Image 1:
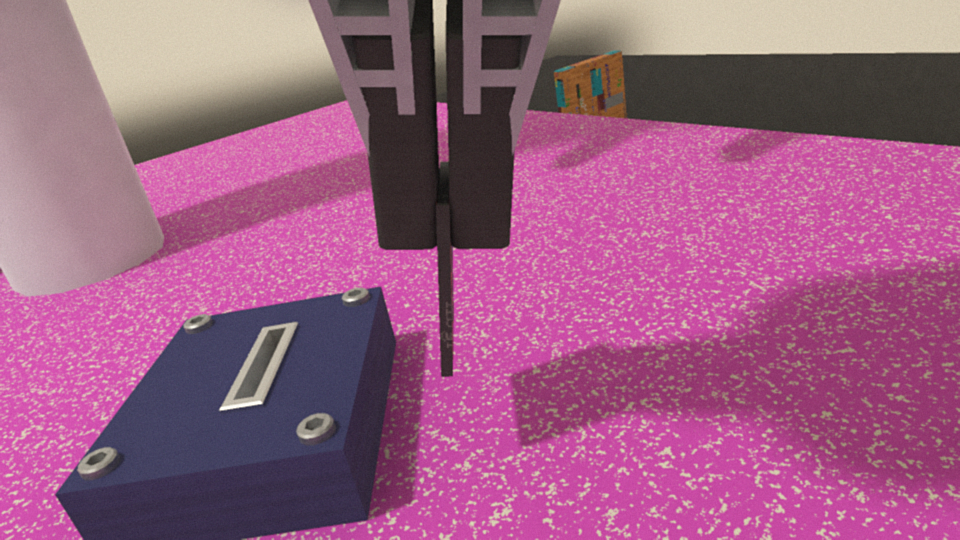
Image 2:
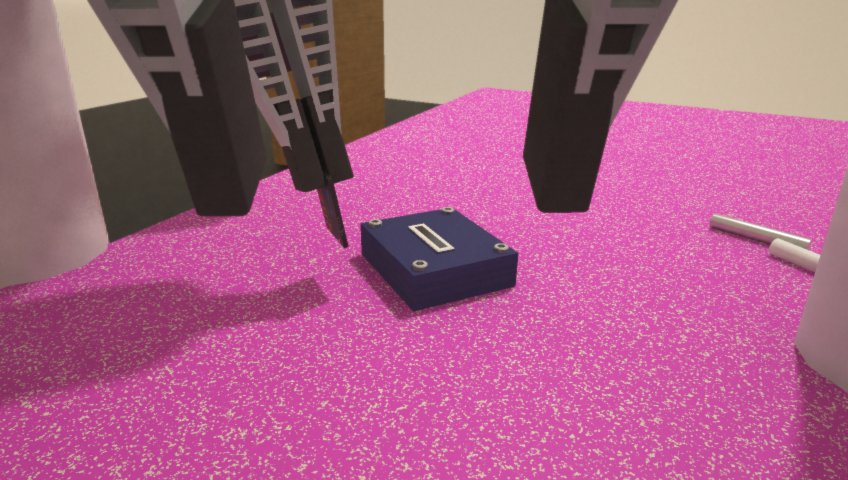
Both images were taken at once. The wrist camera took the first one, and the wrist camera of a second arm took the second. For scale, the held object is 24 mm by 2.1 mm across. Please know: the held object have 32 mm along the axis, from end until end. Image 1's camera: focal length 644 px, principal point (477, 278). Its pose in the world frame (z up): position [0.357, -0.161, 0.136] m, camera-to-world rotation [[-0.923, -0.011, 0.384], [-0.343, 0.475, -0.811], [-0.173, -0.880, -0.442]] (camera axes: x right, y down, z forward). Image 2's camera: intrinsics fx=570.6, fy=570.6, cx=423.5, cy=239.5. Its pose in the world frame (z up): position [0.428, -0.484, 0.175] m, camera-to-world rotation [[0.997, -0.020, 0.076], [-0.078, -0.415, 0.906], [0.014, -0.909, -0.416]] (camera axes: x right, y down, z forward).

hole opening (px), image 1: (261, 360)
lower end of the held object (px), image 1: (448, 341)
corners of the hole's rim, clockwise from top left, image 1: (268, 330), (286, 327), (254, 396), (232, 400)
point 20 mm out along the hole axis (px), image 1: (229, 277)
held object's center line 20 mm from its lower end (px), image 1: (445, 245)
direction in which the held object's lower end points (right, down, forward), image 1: [0.00, 0.90, 0.44]
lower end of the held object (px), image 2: (337, 237)
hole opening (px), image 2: (430, 236)
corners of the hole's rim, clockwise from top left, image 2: (414, 226), (422, 225), (448, 246), (439, 248)
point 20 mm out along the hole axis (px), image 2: (431, 195)
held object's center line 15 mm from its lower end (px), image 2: (329, 206)
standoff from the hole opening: 3 mm
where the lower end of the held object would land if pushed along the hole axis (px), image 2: (337, 243)
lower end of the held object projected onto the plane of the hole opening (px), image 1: (451, 355)

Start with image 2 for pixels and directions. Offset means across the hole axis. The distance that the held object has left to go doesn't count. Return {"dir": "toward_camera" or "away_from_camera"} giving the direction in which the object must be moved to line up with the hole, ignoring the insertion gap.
{"dir": "away_from_camera"}

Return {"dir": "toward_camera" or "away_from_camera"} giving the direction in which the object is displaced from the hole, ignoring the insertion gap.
{"dir": "toward_camera"}

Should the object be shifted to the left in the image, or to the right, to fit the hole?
It should be shifted to the right.

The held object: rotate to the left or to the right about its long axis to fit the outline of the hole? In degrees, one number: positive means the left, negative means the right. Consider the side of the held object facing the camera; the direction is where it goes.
0

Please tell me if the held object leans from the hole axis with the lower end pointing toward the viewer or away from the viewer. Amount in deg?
4 deg away

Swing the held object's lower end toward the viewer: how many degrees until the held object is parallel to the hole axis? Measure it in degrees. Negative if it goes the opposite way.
4

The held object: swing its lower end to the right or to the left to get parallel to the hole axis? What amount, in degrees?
9 deg left

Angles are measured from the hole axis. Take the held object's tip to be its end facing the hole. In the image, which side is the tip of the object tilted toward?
Right

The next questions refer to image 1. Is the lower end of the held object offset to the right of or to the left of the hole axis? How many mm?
36 mm right

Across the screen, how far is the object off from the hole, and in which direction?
36 mm to the right

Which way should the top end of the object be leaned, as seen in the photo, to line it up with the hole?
Left

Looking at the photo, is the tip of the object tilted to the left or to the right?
To the left.
